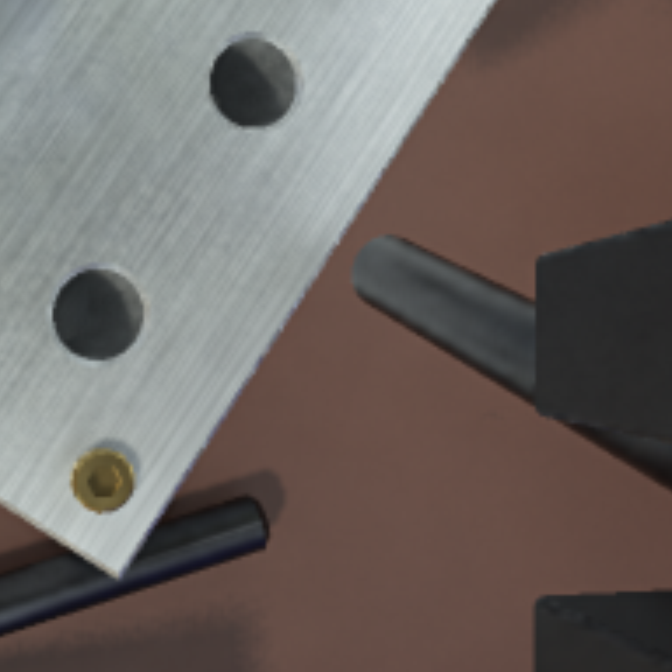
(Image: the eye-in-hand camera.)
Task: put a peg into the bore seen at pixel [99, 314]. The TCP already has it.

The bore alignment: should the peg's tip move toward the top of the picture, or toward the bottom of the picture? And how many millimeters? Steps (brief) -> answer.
Tip at [383, 270], bore at [99, 314]
Gap along the axis ≈ 7.5 mm
Pushed straight in, it lands at [351, 269]
Its miss has a component of 44.1 px toward the top of the picture
Scale that way ≈ 13.19 px/mm
Offset = 44.1 / 13.19 = 3.3 mm
So: 3.3 mm down
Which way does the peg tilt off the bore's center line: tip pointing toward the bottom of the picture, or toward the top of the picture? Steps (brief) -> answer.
Tip at [383, 270]
20 mm back along its center line: [493, 330]
If it were straight, that would be at [493, 273]
The difference has a component of 57.1 px toward the bottom of the picture
At about 16.28 px/mm, that's 57.1 / 16.28 = 3.5 mm
Its back end leans asin(3.5 / 20) = 10° that way, so its tip points toward the top of the picture
So: Up
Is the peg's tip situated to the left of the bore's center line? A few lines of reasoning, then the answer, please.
Tip at [383, 270], bore at [99, 314]
Gap along the axis ≈ 7.5 mm
Pushed straight in, it lands at [351, 269]
Its miss has a component of 251.5 px to the right
Scale that way ≈ 12.79 px/mm
Offset = 251.5 / 12.79 = 19.7 mm
So: No
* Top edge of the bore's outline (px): [99, 268]
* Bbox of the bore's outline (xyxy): [53, 268, 144, 360]
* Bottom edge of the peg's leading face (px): [382, 296]
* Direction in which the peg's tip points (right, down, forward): [-0.25, -0.18, 0.95]
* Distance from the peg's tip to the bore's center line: 19.9 mm
